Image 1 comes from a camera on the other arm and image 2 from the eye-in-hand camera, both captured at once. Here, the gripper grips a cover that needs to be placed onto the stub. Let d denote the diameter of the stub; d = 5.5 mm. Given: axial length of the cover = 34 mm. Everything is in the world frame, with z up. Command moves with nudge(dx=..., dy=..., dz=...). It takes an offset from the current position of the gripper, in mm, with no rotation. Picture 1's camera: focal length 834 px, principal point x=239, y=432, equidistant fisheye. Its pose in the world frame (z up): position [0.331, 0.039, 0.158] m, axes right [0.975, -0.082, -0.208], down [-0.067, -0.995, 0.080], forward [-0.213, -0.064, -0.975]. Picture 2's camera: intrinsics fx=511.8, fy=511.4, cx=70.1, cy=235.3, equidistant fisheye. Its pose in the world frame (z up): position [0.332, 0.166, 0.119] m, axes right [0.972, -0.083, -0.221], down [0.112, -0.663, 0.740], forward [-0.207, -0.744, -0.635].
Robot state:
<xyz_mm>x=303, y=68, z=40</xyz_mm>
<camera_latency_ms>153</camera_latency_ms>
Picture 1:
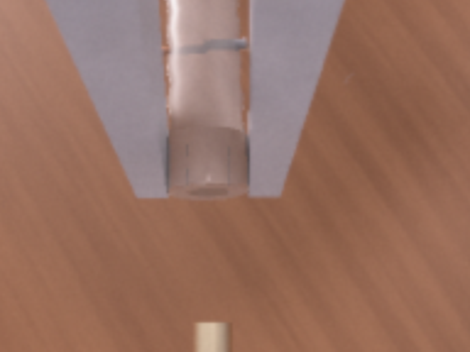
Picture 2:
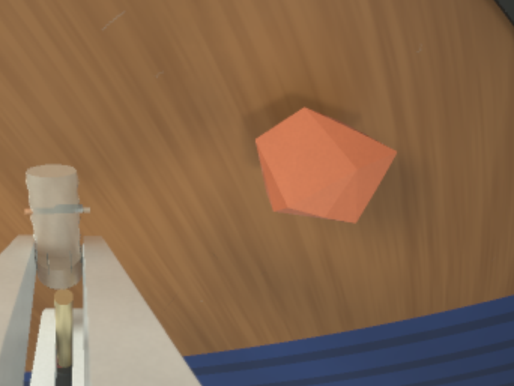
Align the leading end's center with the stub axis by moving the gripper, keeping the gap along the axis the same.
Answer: nudge(dx=0, dy=0, dz=-4)
